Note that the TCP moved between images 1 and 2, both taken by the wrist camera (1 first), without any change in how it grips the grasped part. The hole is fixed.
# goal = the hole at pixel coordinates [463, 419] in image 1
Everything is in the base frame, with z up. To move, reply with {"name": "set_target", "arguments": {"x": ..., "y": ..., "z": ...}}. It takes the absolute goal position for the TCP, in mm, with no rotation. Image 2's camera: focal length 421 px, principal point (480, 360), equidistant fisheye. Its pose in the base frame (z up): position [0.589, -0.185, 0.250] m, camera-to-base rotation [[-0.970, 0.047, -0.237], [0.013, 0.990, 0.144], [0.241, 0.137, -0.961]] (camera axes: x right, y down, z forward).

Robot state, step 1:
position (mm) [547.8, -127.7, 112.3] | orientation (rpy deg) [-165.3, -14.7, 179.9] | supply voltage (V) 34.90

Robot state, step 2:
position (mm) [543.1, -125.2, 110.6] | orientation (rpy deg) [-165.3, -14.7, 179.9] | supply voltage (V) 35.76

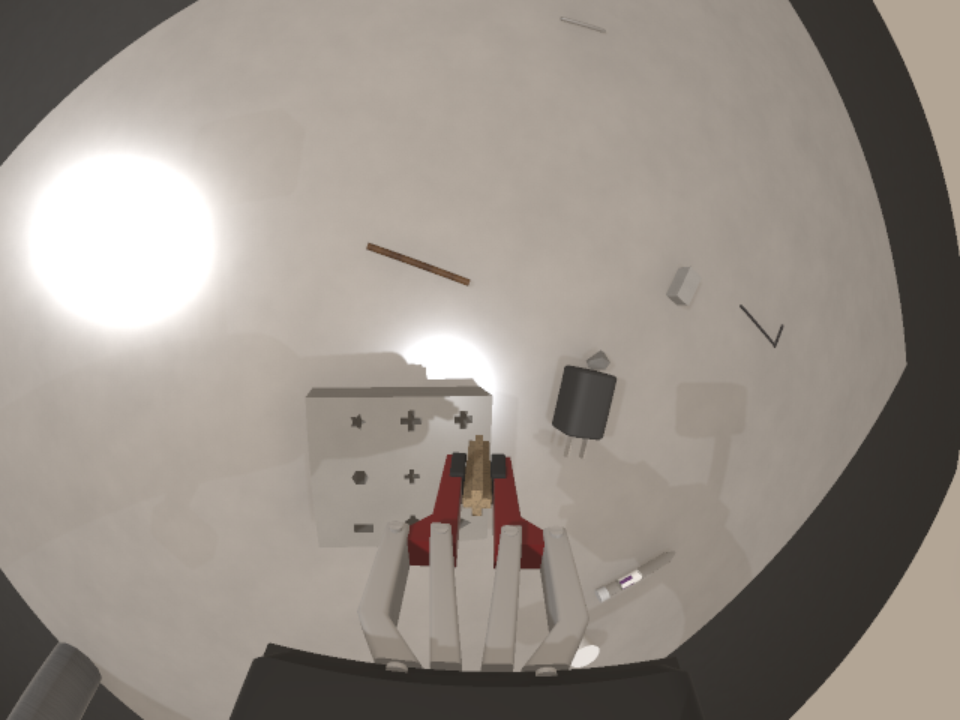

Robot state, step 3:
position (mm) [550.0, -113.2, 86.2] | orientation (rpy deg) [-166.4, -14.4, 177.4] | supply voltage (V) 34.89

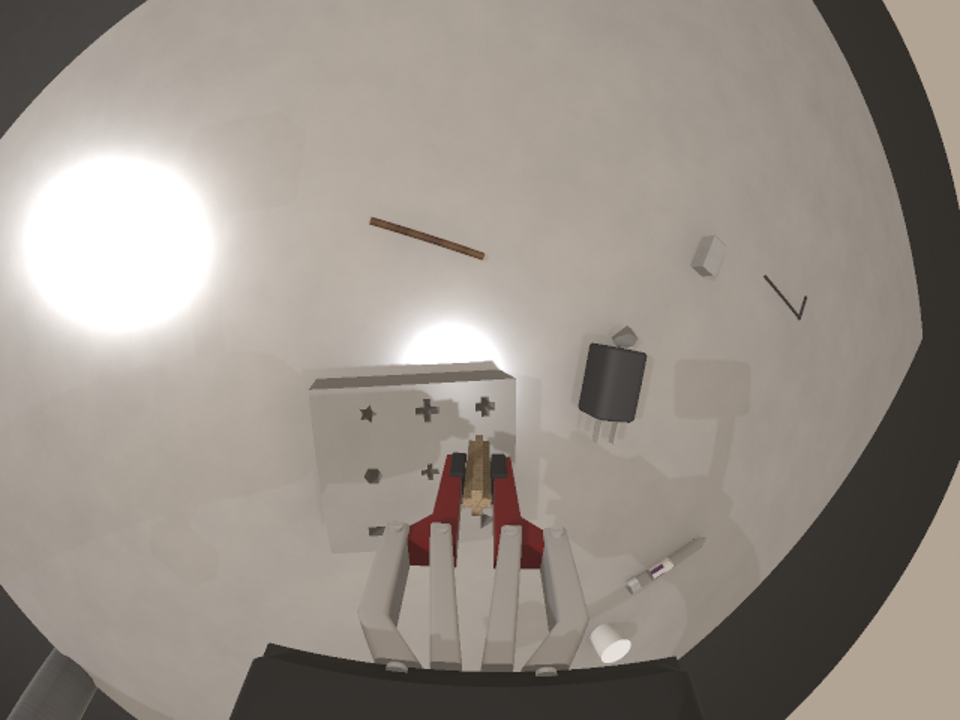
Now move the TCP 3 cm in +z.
{"name": "set_target", "arguments": {"x": 550.0, "y": -113.2, "z": 116.2}}
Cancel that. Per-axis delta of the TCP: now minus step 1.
[2.2, 14.5, -26.1]
